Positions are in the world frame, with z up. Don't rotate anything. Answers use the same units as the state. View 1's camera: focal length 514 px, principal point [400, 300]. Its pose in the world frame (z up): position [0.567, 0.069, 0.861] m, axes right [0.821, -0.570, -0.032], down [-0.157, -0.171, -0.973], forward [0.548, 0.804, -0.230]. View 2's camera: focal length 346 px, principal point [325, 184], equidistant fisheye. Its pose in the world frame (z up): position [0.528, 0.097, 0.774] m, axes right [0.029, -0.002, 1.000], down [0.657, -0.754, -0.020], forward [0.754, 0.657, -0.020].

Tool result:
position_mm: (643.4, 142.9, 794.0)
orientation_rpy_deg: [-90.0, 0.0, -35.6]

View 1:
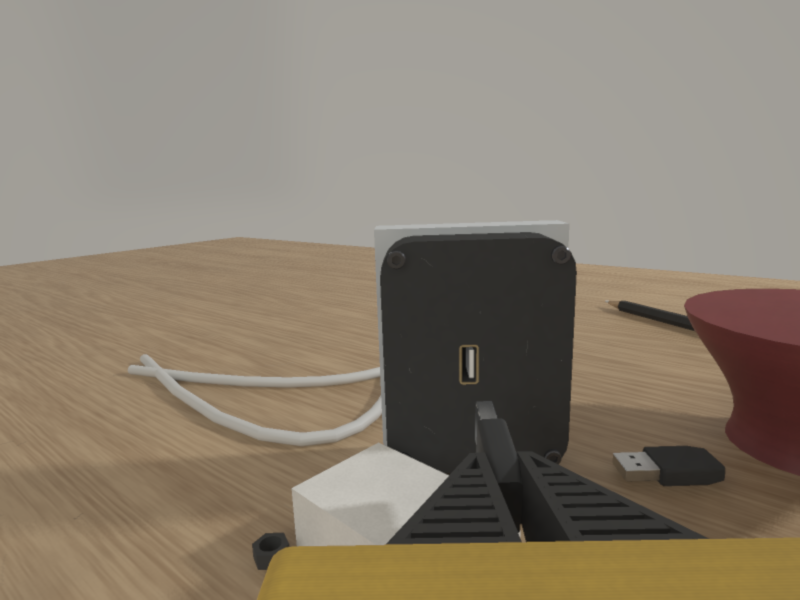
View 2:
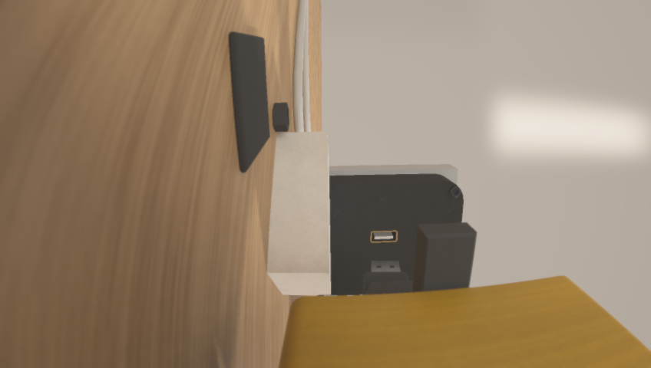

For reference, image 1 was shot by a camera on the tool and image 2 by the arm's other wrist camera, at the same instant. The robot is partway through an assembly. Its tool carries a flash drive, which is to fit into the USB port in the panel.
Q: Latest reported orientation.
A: [-90.0, 0.0, -35.6]
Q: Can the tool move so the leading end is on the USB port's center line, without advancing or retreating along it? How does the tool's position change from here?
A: (-0.2, 0.1, 4.2)
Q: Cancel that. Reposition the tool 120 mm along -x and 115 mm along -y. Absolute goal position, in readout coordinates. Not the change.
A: (523.4, 27.9, 794.0)
